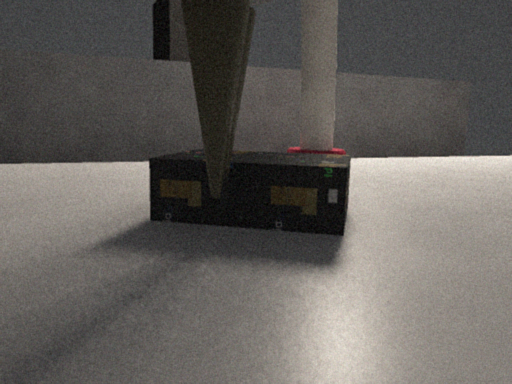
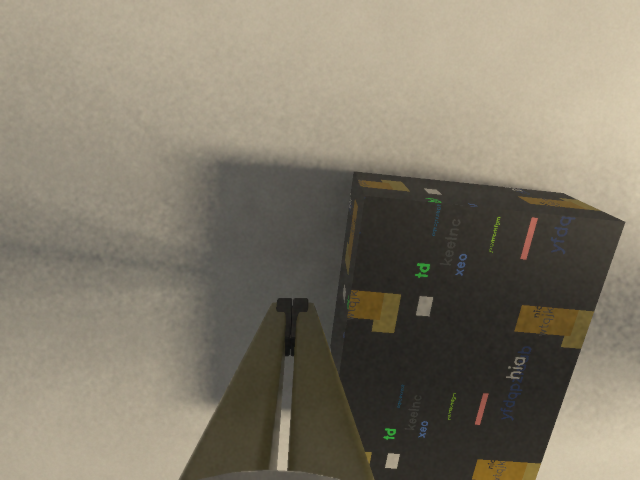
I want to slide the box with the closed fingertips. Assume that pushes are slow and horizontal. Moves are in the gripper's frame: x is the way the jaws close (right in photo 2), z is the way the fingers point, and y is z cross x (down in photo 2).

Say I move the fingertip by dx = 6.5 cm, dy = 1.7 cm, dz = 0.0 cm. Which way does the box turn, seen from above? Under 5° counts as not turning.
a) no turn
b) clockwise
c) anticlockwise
a

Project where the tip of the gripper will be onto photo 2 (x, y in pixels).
[448, 343]
